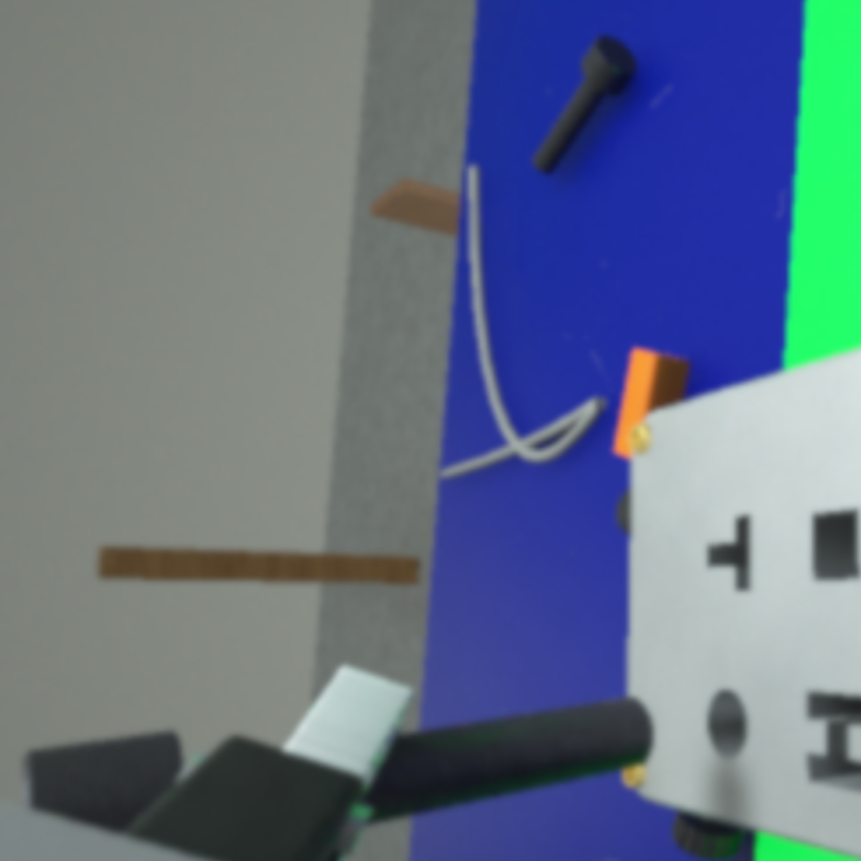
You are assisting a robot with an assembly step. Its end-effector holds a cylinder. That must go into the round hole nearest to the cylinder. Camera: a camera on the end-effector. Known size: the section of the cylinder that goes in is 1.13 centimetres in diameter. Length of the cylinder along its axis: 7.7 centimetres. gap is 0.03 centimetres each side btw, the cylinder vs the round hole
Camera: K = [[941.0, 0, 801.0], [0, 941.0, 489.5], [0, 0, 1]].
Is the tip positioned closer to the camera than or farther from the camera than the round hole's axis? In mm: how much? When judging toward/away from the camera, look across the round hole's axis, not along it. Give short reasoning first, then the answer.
Tip at [640, 730], round hole at [726, 724]
Gap along the axis ≈ 16.2 mm
Pushed straight in, it lands at [721, 722]
Its miss has a component of 5.4 px farther from the camera
Scale that way ≈ 3.35 px/mm
Offset = 5.4 / 3.35 = 1.6 mm
So: 1.6 mm farther
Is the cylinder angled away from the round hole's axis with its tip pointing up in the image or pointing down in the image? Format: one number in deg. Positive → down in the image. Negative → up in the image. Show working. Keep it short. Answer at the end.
Tip at [640, 730]
30 mm back along its center line: [454, 765]
If it were straight, that would be at [456, 748]
The difference has a component of 17.2 px down in the image
At about 7.23 px/mm, that's 17.2 / 7.23 = 2.4 mm
Its tail end leans asin(2.4 / 30) = 5° that way, so its tip points up in the image
So: -5
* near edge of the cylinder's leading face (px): [654, 728]
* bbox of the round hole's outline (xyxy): [707, 688, 747, 759]
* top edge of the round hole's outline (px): [724, 688]
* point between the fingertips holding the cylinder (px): [355, 745]
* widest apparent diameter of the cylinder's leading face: 60 px
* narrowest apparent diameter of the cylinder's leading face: 28 px
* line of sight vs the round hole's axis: 54 deg
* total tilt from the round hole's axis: 5 deg
